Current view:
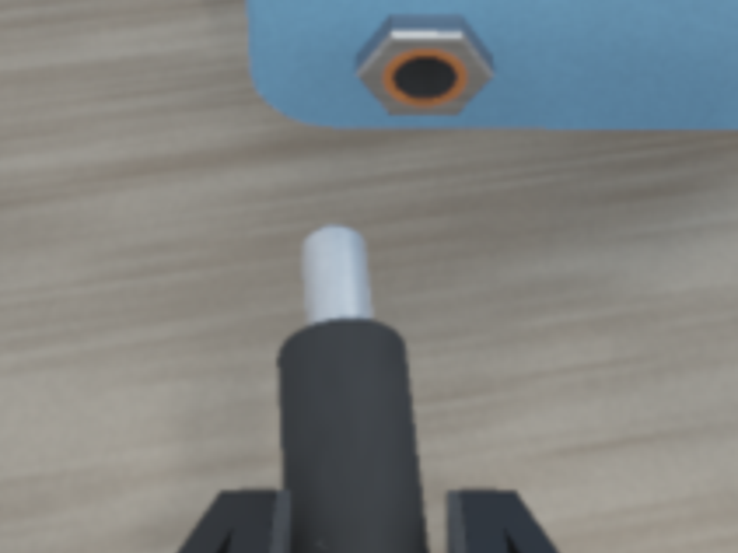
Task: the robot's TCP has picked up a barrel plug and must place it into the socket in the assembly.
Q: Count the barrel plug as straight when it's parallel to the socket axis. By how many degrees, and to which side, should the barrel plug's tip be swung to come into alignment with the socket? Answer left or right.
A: 5 degrees, right

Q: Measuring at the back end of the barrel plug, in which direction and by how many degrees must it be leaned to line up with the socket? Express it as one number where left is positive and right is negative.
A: +5°

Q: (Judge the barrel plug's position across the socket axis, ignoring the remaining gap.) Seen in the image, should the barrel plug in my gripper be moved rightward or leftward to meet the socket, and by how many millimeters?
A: Rightward, 8 mm
